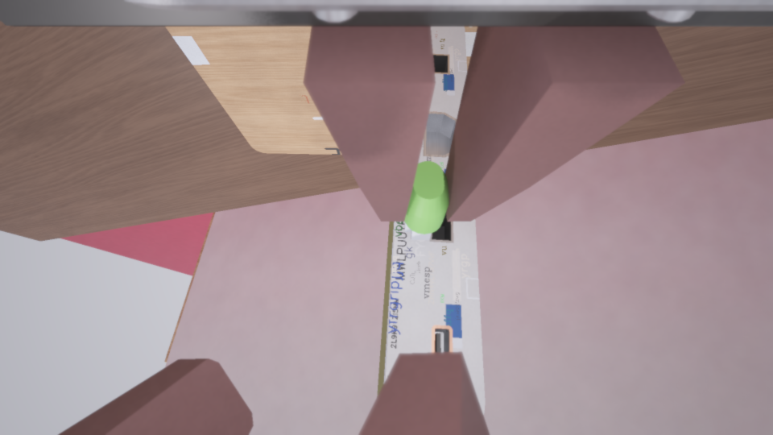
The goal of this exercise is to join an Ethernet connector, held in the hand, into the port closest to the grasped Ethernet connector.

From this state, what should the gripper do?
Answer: Twist the Ethernet connector 4° clockwise, as seen from its tail end. Move the Ethernet connector 8 mm right and 4 mm away from the camera. Then guide it straight in.
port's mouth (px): (441, 225)
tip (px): (419, 225)
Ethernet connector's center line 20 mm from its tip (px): (424, 201)
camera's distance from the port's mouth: 12.2 cm
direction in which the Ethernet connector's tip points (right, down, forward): [0.02, 0.40, 0.92]
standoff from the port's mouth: 2 mm
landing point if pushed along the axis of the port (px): (419, 227)
